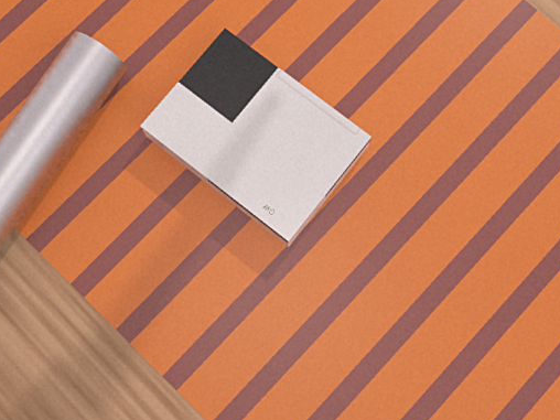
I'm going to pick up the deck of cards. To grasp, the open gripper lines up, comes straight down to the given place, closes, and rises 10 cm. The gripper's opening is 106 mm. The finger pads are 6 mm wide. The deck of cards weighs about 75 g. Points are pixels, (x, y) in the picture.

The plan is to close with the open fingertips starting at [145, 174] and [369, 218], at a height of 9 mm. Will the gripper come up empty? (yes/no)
yes
